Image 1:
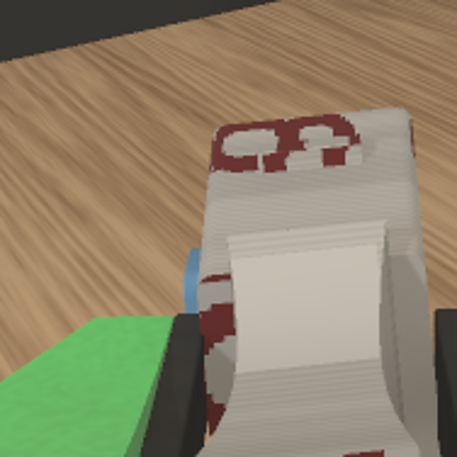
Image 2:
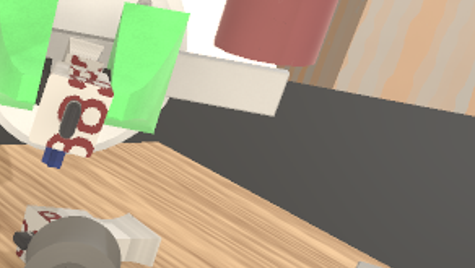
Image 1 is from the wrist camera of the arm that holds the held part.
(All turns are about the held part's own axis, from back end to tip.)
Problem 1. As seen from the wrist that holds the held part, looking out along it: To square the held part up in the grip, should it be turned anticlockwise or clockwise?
Clockwise

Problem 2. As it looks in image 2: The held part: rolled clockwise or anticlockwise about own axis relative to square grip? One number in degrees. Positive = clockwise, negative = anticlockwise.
5

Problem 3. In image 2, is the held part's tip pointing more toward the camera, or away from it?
Toward
